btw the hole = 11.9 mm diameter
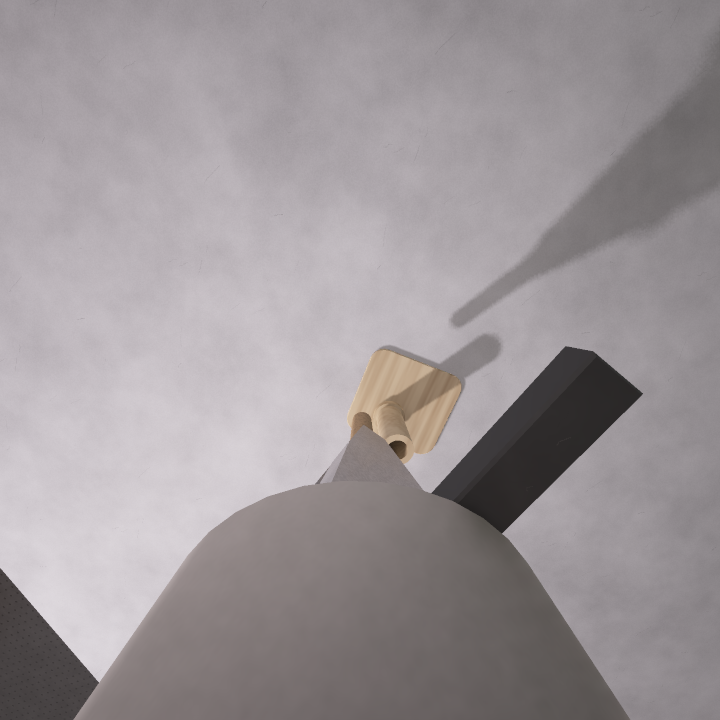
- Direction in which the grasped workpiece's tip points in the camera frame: [0.00, -0.20, 0.98]
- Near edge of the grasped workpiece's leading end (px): [360, 412]
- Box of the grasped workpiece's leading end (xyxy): [352, 411, 371, 429]
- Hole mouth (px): [397, 450]
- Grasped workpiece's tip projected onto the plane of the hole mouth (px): [361, 420]
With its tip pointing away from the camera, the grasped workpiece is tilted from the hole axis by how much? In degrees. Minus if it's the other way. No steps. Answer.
-0.9
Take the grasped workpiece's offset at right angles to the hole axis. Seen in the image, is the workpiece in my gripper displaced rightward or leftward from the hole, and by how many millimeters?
Leftward, 17 mm
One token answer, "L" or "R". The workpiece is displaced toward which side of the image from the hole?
L
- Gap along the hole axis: 0 mm
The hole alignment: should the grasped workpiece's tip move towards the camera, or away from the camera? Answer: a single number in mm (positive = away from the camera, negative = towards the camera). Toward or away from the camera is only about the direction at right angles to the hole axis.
20
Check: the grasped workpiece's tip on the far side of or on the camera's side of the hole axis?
Camera's side
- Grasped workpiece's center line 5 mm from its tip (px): [362, 424]
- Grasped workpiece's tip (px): [361, 420]
